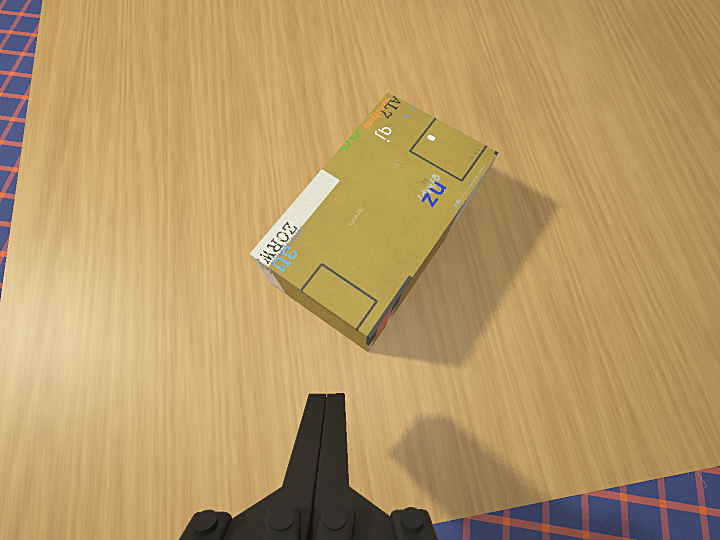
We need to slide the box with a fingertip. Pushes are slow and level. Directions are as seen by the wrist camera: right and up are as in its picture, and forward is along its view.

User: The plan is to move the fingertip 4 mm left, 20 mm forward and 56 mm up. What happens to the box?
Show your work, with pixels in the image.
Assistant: The push goes from [327, 419] to [321, 246].
In the image, it goes mostly up.
The center of mass is at [377, 222]. Projected to the push's height, it's at [379, 206].
The push's line passes left of the center of mass.
Pushing up, left of the center of mass, turns it clockwise.
Answer: It slides, and turns clockwise by about 15° (seen from above).
